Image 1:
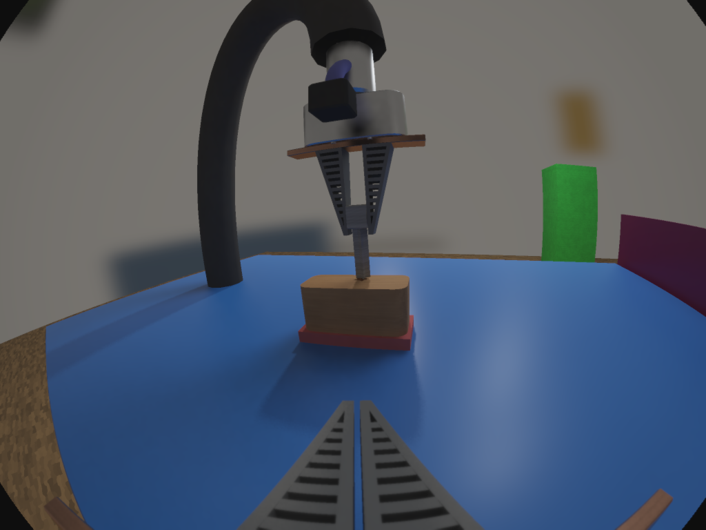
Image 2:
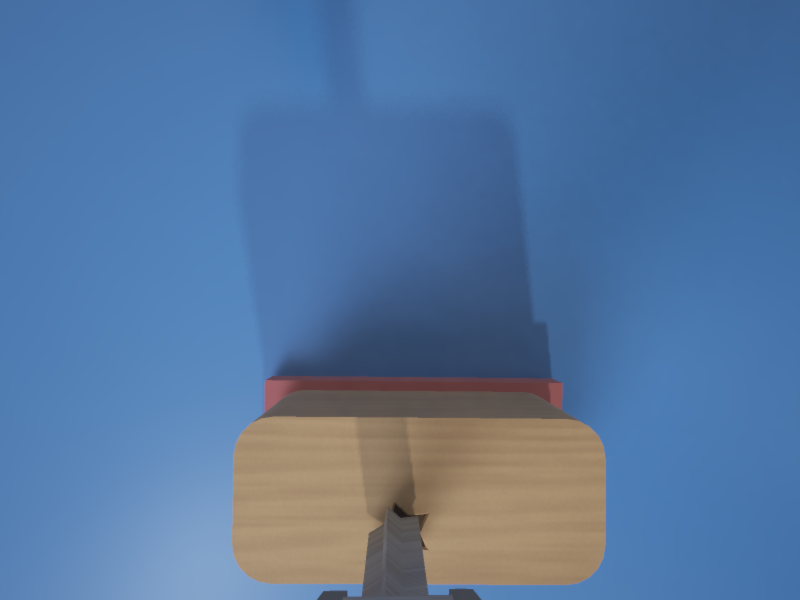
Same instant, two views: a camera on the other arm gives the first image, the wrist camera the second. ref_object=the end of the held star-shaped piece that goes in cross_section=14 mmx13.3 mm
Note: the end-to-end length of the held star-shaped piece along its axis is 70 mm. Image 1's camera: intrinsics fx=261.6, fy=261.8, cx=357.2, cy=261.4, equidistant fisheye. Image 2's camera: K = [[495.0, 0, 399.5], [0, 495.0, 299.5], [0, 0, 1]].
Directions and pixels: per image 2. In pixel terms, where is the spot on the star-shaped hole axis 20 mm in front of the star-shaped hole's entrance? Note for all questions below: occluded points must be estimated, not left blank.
(405, 569)
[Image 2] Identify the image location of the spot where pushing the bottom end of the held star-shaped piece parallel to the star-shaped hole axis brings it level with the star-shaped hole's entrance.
(396, 528)
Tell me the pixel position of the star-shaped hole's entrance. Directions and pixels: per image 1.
(361, 278)
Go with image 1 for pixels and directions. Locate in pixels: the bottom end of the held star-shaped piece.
(363, 277)
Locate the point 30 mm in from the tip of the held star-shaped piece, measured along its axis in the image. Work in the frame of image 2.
(397, 591)
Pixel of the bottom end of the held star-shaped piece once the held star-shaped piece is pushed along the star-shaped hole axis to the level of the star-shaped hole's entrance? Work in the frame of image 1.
(363, 278)
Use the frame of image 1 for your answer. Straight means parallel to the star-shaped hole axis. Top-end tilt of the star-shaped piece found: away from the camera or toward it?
The top end is tilted 1.7° toward the camera.
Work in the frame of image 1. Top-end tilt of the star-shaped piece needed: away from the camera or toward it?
The top end needs tilting 1.7° away from the camera.
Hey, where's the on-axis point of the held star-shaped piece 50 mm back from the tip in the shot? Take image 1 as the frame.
(359, 226)
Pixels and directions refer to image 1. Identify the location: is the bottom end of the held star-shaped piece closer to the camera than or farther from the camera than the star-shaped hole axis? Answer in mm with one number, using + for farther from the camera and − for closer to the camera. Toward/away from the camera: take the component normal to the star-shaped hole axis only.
-1
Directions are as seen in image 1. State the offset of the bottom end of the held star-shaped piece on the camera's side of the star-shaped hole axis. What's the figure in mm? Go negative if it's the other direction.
1
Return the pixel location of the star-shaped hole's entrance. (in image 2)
(403, 531)
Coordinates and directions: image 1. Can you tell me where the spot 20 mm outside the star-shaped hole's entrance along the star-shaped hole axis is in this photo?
(360, 258)
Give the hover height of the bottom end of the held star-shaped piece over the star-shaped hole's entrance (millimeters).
2 mm
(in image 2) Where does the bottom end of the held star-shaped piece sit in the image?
(396, 531)
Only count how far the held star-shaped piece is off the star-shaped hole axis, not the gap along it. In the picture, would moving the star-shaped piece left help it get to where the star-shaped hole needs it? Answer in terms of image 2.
No
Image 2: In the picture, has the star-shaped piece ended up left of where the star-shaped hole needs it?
Yes
